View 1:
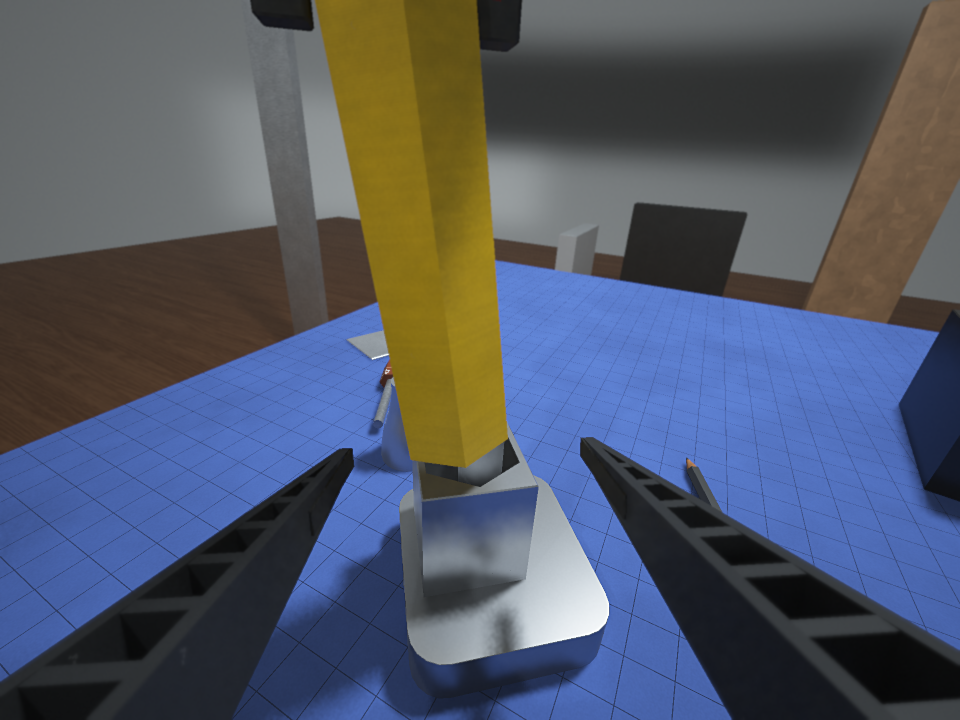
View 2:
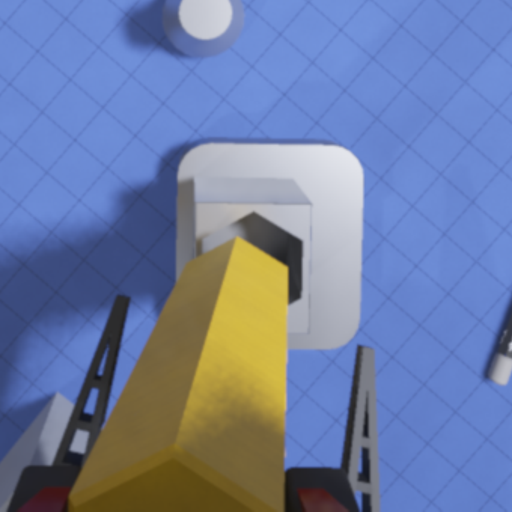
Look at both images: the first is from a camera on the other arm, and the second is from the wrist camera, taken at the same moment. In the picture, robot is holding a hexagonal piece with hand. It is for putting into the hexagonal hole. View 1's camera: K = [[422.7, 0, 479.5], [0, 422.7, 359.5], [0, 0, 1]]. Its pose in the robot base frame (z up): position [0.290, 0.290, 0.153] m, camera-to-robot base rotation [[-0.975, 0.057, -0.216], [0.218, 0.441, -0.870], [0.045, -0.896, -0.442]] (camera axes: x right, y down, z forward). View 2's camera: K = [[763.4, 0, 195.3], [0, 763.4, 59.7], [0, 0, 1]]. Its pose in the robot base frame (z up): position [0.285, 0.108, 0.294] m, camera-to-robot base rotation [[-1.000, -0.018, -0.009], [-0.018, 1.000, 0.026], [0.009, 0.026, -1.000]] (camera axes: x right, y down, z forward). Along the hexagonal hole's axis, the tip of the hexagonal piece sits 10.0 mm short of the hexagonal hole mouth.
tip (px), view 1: (455, 435)
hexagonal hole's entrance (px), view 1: (468, 450)
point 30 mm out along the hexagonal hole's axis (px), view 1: (472, 372)
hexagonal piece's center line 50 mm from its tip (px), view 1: (434, 283)
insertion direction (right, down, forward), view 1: [-0.05, 0.90, 0.44]
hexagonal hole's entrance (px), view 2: (252, 268)
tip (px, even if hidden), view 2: (236, 293)
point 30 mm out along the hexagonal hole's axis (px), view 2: (261, 302)
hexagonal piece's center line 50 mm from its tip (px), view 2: (220, 361)
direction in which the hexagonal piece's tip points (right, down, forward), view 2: [0.12, -0.01, 0.99]
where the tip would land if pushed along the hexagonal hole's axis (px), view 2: (234, 282)
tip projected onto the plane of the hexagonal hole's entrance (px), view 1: (455, 460)
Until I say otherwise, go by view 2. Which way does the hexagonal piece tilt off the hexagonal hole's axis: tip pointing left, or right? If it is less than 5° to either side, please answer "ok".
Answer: right
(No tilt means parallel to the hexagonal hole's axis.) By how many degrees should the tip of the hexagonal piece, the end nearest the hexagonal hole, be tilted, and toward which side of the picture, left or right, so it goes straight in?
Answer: 7° to the left
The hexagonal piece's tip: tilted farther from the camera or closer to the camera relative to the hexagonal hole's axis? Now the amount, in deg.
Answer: farther, 3°
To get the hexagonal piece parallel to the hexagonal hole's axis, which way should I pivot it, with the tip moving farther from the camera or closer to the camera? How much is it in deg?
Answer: closer, 3°
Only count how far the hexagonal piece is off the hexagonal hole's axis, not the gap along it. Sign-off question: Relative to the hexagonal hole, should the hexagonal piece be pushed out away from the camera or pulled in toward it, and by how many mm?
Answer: In toward the camera, 2.9 mm
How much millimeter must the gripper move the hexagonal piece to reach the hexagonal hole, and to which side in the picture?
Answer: 6.4 mm to the right
